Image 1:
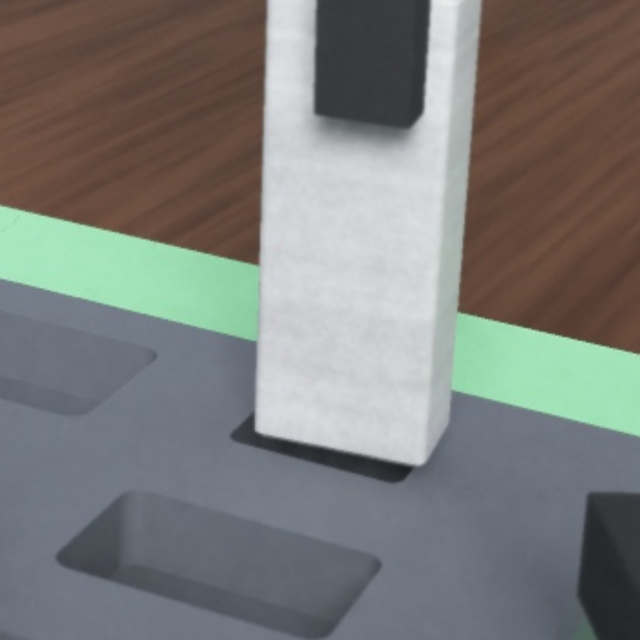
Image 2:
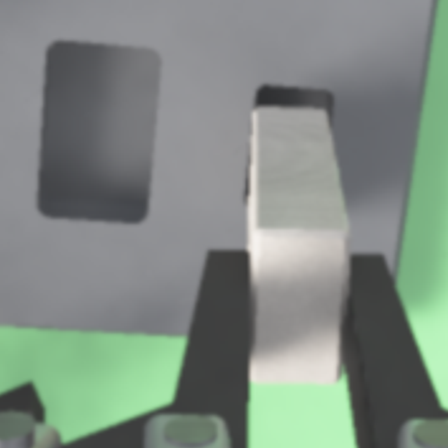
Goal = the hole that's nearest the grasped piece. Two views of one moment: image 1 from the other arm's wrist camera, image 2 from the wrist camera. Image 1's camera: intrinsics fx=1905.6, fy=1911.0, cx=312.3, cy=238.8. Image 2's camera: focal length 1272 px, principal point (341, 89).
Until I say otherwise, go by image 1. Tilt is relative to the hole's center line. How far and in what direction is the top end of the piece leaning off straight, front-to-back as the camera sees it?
2.2° toward the camera
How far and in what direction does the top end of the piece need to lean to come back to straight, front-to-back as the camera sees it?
2.2° away from the camera
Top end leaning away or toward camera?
toward
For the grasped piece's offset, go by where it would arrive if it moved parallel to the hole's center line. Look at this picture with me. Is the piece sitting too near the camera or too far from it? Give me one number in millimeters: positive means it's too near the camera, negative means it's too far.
+0.8 mm
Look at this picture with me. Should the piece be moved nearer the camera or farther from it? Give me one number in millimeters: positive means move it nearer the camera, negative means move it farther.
-0.8 mm
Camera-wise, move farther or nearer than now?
Farther
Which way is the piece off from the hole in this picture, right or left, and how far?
Right, 2.0 mm
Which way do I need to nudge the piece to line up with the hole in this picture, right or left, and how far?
Left, 2.0 mm
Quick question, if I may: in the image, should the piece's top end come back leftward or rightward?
It should come back 2.2° rightward.
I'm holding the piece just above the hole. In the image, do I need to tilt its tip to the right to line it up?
No
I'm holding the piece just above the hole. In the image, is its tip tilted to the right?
Yes
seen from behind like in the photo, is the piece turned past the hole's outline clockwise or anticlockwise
anticlockwise
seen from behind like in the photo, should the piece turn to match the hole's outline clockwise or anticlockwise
clockwise
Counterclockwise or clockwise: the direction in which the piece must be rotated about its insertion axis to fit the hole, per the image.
clockwise
